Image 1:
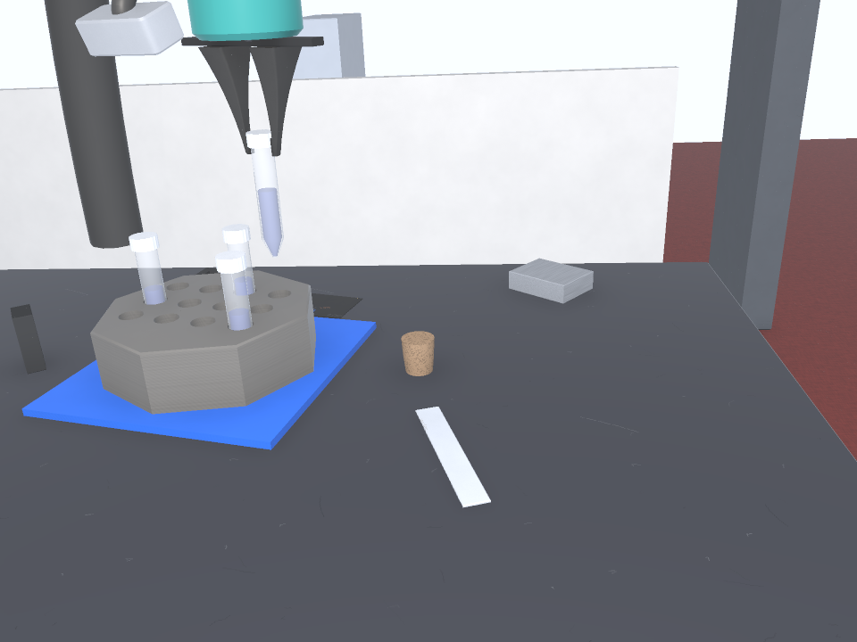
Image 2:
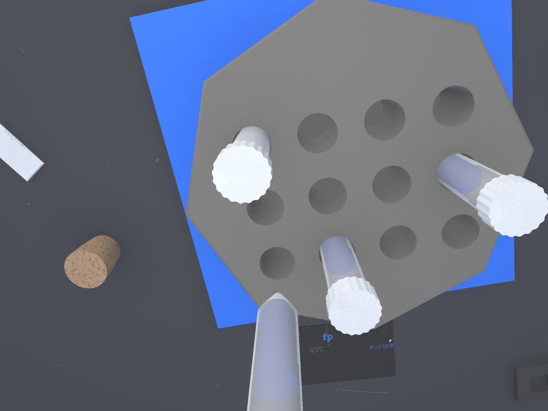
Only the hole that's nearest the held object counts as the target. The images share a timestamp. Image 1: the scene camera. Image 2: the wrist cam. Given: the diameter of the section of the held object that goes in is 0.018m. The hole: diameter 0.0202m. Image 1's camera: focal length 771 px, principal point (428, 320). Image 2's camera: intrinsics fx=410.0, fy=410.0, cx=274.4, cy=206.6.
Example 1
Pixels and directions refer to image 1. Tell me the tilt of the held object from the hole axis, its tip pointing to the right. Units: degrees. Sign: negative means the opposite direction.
0
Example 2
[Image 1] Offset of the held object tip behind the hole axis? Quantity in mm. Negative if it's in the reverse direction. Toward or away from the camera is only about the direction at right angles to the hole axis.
1.0
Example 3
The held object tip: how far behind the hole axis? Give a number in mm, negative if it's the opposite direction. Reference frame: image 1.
1.0
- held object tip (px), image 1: (275, 256)
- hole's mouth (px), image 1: (279, 294)
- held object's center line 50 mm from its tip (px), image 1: (268, 198)
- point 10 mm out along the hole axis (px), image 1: (278, 283)
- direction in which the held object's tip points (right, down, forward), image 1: [0.03, 0.92, 0.40]
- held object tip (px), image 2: (278, 296)
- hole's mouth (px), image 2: (277, 263)
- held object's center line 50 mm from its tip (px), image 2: (276, 369)
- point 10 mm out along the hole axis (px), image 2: (277, 272)
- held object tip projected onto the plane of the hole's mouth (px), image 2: (278, 264)
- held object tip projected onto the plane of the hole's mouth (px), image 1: (279, 293)
